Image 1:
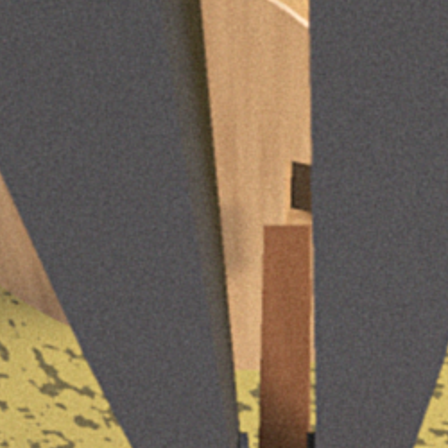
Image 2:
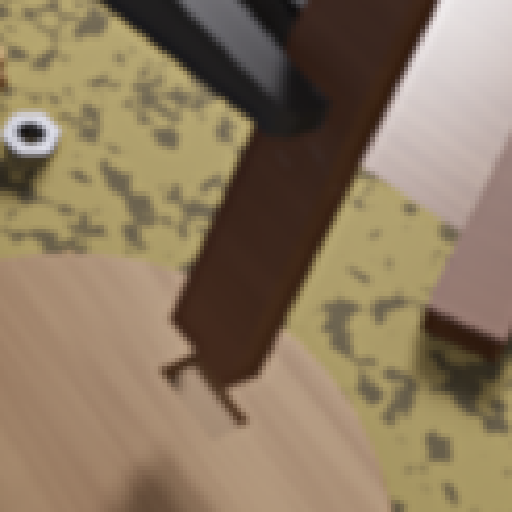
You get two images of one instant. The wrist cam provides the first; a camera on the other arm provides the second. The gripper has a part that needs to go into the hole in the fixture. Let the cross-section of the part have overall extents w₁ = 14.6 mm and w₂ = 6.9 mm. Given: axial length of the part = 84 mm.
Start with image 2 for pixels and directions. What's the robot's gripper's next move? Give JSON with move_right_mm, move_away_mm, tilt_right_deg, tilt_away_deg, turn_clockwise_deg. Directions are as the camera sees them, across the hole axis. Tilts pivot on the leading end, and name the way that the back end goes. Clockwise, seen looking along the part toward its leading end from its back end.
{"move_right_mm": 0.0, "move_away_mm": 0.0, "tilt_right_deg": -10, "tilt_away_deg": -9, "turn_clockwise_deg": 2}
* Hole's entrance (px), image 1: (306, 198)
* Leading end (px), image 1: (288, 254)
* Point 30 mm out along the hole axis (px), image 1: (257, 349)
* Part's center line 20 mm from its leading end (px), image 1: (286, 362)
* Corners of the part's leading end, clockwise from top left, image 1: (268, 224), (305, 224), (306, 282), (272, 282)
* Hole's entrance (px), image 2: (203, 395)
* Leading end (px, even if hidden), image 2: (211, 351)
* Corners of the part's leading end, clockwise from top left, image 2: (172, 324), (199, 314), (252, 377), (225, 388)
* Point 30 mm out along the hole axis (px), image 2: (226, 273)
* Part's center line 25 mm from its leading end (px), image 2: (265, 234)
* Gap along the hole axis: 1.15 cm
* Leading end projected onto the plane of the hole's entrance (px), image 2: (203, 395)
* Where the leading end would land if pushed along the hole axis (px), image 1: (306, 198)

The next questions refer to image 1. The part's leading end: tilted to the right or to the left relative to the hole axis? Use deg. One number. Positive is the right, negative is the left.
-13
